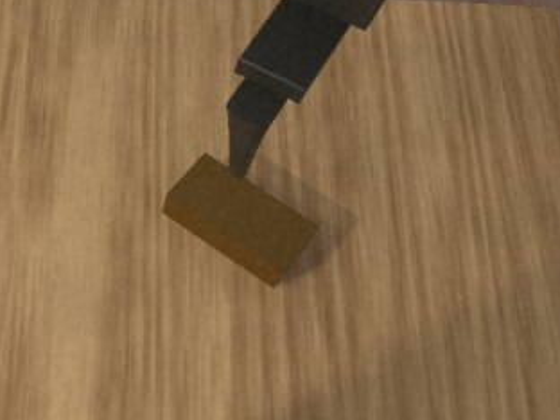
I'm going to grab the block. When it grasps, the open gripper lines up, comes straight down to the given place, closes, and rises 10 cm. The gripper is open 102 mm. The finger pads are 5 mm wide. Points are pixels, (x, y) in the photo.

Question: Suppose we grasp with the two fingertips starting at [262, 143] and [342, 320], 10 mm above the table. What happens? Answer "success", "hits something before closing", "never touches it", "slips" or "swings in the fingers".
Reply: slips
